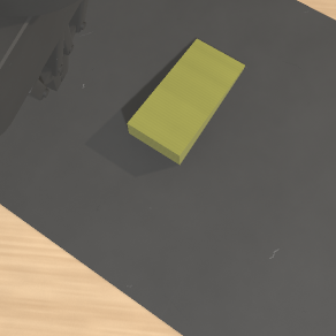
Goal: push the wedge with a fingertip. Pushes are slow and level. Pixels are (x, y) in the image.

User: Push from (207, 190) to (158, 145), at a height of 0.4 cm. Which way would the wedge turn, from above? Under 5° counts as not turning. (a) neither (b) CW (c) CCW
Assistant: b
